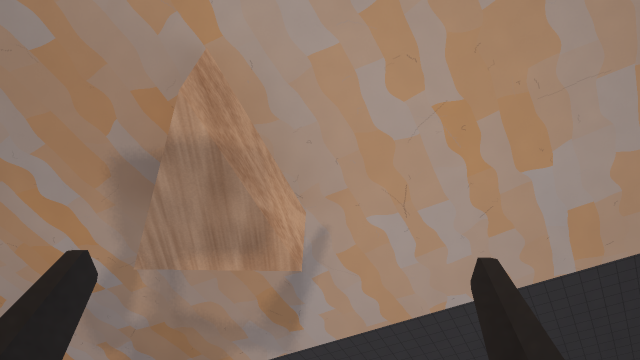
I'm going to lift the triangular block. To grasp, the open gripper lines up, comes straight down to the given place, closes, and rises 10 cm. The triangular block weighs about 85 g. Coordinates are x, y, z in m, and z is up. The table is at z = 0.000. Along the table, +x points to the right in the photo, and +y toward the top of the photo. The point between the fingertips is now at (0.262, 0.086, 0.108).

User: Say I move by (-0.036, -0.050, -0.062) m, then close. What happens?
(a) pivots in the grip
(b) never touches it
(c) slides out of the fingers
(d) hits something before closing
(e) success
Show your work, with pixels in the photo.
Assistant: Open fingertips: (108, 232) and (322, 235)
Their height above the table: 0.045 m
Way in: clear.
Between the pads: nothing. They close 0.004 m short of it.
Answer: b
